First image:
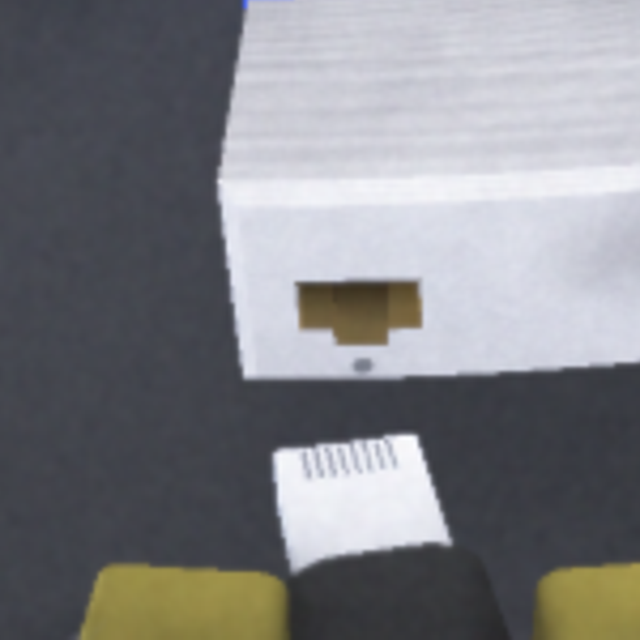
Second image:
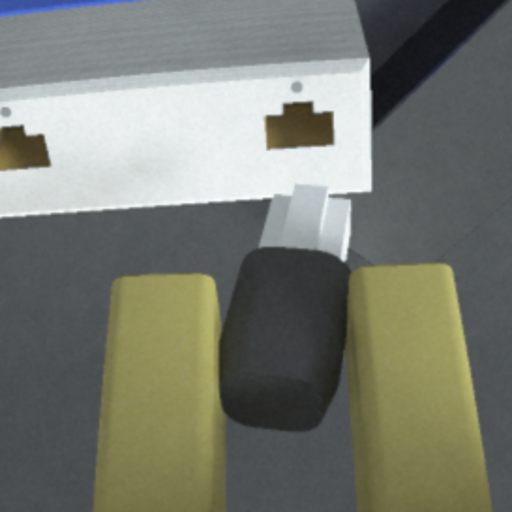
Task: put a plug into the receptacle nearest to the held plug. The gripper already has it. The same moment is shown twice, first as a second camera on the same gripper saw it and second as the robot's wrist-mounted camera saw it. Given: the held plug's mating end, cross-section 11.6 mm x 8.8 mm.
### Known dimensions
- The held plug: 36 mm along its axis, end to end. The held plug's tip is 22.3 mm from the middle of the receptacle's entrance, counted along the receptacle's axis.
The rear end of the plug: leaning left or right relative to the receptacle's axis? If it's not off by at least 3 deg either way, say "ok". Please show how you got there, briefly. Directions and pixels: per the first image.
Tip at [345, 467]
10 mm back along its center line: [367, 552]
If it were straight, that would be at [343, 559]
The difference has a component of 24.2 px right
At about 12.98 px/mm, that's 24.2 / 12.98 = 1.9 mm
Its rear end leans asin(1.9 / 10) = 11° that way, so its tip points left
Answer: Right
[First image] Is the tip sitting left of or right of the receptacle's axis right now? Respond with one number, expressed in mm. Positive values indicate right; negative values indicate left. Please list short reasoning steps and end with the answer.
Tip at [345, 467], receptacle at [359, 305]
Gap along the axis ≈ 22.3 mm
Pushed straight in, it lands at [348, 295]
Its miss has a component of 11.1 px left
Scale that way ≈ 10.41 px/mm
Offset = 11.1 / 10.41 = 1.1 mm
Answer: -1.1
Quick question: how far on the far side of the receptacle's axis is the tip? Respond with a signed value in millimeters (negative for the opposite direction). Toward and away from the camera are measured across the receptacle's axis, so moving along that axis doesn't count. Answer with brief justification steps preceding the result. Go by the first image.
The first image: tip at [345, 467], receptacle at [359, 305]
The second image: tip at [312, 212], receptacle at [299, 130]
Let g be the gap along the axis, d the offset away from the first image's camera, and s the offset to the right in the first image
s ≈ -1.1 mm
In the first image it looks 14.3 mm out along the axis: 0.69 g + 0.73 d = 14.3
In the second image it looks 12.5 mm out along the axis: 0.51 g - 0.86 d - 0.06 s = 12.5
Solving: g = 22.1 mm, d = -1.3 mm
Answer: -1.3
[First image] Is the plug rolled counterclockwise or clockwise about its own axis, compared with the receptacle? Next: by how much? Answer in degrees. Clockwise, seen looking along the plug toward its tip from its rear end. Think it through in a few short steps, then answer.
Across its tip, its midline runs from [275, 476] to [413, 458]
Matched to the receptacle, that would run from [275, 477] to [413, 456]
So it's rolled about 2° clockwise
Answer: Clockwise, 2 deg
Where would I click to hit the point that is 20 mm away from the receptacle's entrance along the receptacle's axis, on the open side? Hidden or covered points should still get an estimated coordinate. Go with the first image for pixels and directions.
[357, 458]
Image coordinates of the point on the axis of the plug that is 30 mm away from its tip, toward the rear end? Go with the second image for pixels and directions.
[279, 363]
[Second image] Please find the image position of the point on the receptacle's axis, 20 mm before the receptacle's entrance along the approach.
[304, 196]
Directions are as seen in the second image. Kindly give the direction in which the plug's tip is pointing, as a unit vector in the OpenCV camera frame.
[0.16, -0.65, 0.74]
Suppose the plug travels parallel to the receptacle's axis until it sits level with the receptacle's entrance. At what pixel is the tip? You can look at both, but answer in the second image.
[305, 137]
